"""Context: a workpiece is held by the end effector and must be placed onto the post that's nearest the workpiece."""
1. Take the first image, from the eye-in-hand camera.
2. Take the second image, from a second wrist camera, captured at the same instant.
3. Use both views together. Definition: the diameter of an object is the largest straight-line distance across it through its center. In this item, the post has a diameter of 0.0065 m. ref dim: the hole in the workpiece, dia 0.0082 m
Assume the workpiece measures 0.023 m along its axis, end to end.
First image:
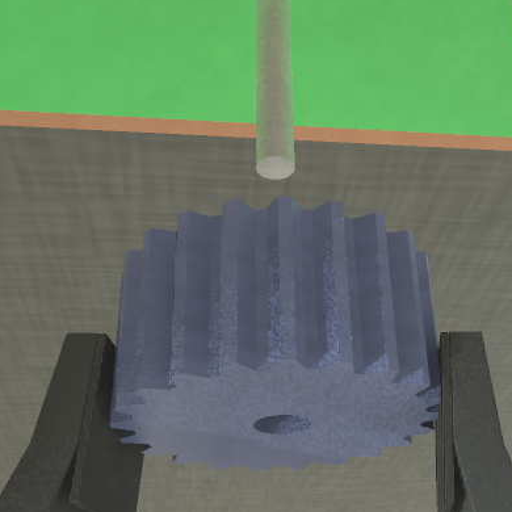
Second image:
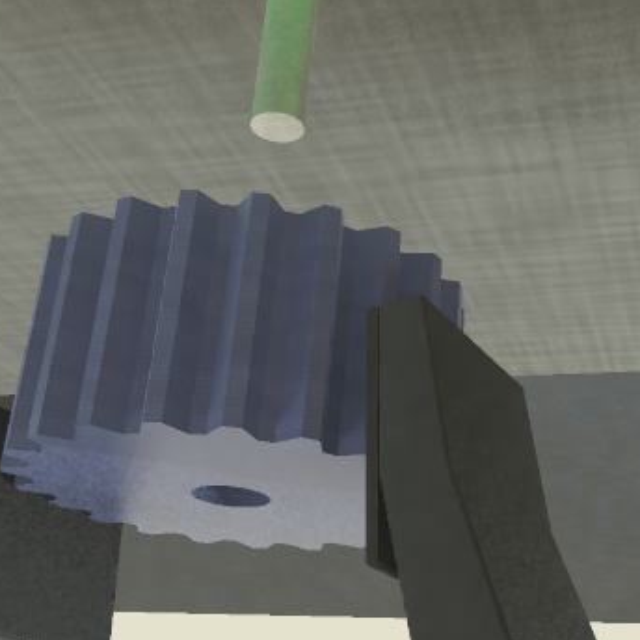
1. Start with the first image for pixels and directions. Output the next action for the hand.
It's lined up and straight, so slide it straight on.
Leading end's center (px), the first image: (279, 281)
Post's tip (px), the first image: (275, 167)
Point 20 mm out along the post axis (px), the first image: (277, 272)
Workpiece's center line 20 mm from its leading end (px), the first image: (282, 404)
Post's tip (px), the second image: (277, 127)
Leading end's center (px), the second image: (256, 295)
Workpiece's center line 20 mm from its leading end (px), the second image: (234, 469)
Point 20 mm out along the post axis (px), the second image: (258, 278)
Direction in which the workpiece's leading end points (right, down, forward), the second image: [0.07, -0.90, 0.43]
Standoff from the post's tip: 21.8 mm
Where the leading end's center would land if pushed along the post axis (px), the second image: (276, 129)
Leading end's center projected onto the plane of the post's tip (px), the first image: (277, 166)
